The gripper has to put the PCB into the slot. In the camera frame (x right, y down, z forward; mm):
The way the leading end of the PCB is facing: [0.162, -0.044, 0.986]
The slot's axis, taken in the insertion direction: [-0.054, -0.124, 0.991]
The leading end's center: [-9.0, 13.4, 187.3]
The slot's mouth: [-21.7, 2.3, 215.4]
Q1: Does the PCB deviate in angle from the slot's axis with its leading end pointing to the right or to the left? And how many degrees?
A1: right, 12 degrees

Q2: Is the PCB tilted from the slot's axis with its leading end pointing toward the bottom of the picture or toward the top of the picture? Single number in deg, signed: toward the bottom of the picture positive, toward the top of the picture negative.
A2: 5

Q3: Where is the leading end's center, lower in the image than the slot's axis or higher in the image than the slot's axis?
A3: lower

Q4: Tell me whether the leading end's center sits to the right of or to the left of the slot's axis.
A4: right
